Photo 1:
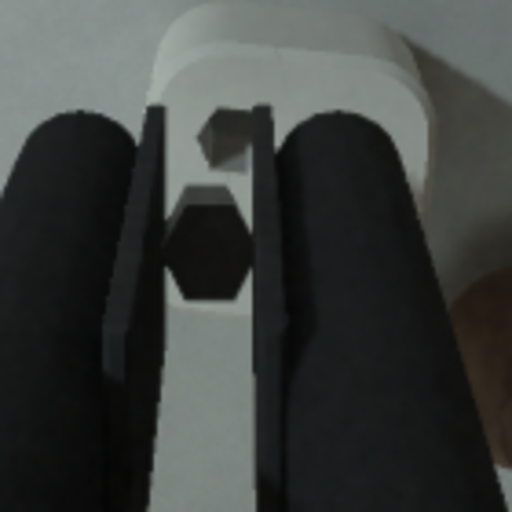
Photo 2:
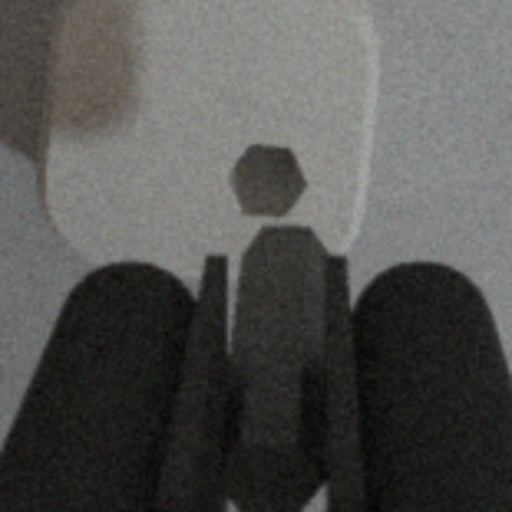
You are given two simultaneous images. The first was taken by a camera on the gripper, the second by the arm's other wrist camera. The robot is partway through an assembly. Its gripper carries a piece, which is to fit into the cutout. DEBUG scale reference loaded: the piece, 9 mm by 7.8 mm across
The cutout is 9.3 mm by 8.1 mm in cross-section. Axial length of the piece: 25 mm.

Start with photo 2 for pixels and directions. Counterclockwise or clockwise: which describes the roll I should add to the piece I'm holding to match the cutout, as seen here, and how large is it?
Clockwise, 6.0°.
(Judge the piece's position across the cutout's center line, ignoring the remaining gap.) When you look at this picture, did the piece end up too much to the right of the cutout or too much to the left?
right
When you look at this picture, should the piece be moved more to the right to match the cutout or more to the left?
left
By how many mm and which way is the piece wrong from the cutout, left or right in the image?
2.8 mm right
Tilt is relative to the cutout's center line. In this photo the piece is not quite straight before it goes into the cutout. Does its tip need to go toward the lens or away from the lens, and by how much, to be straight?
Away from the lens, 21.0°
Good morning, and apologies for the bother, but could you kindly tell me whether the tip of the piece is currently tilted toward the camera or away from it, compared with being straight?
Toward
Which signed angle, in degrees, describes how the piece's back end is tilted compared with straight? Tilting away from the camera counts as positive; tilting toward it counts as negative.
+21.0°
